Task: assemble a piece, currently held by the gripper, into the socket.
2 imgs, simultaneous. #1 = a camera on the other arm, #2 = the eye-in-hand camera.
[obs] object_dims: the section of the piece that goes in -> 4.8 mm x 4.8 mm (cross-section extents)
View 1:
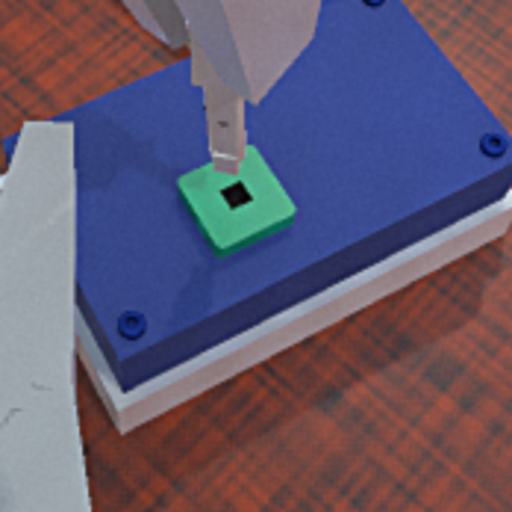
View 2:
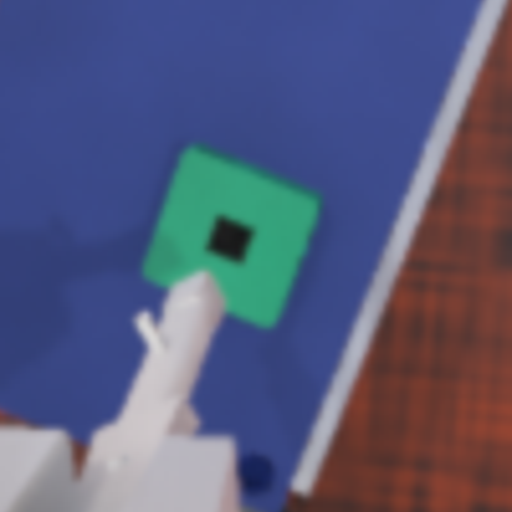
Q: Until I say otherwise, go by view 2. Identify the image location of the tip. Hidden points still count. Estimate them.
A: (201, 289)
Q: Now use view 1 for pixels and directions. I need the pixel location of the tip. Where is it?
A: (228, 164)
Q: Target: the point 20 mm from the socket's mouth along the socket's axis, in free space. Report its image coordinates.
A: (241, 146)
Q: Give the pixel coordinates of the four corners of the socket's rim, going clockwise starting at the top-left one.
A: (219, 190), (240, 181), (252, 199), (231, 209)
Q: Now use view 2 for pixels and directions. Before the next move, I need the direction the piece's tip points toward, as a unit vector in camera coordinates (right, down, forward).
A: [-0.02, -0.49, 0.87]
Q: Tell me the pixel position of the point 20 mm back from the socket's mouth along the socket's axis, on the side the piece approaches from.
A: (199, 273)
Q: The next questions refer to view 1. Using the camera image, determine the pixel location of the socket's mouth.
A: (236, 195)
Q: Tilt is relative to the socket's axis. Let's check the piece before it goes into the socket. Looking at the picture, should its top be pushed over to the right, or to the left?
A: Right
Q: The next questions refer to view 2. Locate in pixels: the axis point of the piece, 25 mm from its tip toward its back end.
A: (167, 375)
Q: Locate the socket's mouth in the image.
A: (229, 239)
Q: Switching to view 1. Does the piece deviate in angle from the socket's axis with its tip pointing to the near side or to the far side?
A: Far side
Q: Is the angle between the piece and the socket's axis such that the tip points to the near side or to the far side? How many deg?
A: 9° to the far side
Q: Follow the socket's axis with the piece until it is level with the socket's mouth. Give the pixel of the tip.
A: (224, 203)
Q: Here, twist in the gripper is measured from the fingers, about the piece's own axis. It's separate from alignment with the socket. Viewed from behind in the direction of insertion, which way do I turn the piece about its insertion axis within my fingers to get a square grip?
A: Clockwise
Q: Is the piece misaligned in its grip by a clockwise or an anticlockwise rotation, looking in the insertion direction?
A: Anticlockwise
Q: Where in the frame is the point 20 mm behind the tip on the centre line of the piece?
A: (225, 123)
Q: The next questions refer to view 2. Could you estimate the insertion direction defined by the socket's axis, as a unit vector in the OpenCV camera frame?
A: [0.01, -0.35, 0.94]
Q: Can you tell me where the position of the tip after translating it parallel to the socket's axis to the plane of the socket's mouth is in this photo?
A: (225, 262)
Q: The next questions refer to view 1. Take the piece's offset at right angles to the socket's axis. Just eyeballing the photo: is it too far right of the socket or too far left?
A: It's too far left.
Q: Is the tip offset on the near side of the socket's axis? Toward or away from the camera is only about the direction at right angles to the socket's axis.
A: Yes
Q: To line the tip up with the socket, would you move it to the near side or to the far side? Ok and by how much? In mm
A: 2.2 mm to the far side
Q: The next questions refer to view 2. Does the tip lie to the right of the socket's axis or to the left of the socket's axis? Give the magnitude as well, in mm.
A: 0.8 mm left
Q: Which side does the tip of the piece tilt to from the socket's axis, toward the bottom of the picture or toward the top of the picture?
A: Up
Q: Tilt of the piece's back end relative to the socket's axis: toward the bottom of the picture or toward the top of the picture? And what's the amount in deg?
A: 9° down
